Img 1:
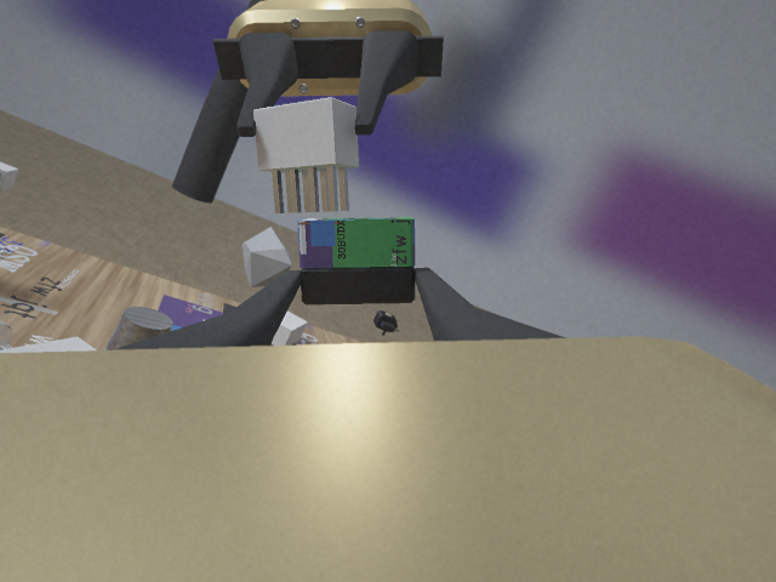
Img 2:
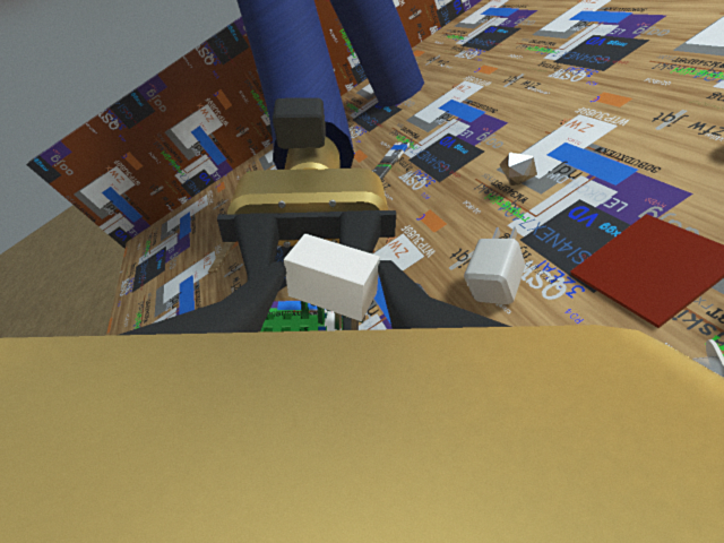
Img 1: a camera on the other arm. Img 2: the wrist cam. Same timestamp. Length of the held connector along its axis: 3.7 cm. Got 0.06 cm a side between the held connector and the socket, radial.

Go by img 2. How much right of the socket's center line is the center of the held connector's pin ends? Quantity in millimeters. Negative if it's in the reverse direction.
17.1

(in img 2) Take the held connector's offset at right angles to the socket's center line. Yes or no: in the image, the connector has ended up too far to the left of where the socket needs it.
No

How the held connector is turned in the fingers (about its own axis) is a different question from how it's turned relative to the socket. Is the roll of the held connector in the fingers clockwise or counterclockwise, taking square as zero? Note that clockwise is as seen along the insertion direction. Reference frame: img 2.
clockwise

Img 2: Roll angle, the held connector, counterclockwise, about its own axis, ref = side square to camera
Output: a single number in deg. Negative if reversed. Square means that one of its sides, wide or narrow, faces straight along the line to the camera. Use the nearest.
-26

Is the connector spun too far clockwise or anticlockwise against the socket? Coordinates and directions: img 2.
clockwise
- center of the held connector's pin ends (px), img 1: (312, 212)
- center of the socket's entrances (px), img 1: (358, 218)
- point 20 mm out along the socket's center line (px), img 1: (356, 164)
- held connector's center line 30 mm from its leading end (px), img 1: (306, 129)
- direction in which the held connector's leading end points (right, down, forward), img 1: [0.04, 0.98, 0.19]
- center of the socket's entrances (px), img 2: (295, 322)
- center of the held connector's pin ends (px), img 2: (333, 318)
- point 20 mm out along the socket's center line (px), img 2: (290, 292)
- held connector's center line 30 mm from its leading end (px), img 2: (332, 270)
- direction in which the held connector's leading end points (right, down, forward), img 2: [-0.03, 0.71, 0.70]
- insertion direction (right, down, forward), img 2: [-0.01, 0.71, 0.70]
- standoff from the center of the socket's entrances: 2.7 mm
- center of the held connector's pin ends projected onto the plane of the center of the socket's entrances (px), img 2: (333, 322)
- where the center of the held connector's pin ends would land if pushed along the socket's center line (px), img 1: (312, 219)

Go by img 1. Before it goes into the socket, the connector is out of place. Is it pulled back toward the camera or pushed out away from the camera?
Pushed out

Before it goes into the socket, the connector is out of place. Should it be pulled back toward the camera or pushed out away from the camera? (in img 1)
Pulled back
